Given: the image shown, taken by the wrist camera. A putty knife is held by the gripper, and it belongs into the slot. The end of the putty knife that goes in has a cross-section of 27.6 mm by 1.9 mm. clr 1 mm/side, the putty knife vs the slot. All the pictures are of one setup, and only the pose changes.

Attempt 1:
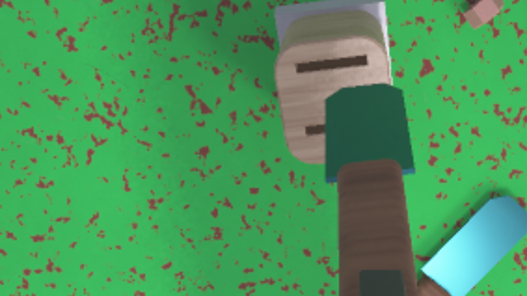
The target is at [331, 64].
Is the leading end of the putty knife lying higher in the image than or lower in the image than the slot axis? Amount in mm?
2 mm higher
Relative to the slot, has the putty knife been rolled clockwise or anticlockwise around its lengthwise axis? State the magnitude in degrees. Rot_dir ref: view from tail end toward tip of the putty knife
0°
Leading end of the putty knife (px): [363, 86]
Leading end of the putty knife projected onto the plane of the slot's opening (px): [361, 58]
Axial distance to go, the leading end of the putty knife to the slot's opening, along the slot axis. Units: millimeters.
Unclear from nearly end-on: roughly 30 to 64 mm. A look from the side would help.

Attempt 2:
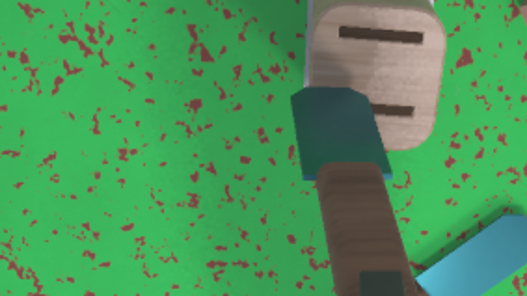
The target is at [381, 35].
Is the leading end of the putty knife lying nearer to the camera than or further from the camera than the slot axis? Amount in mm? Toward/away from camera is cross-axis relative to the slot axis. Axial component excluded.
16 mm further
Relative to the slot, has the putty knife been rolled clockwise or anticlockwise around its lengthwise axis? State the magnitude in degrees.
2° anticlockwise
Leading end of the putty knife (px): [326, 88]
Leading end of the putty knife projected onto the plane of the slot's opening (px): [326, 87]
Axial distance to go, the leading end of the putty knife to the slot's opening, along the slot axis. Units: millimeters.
Unclear from nearly end-on: roughly 0 to 20 mm. A look from the side would help.
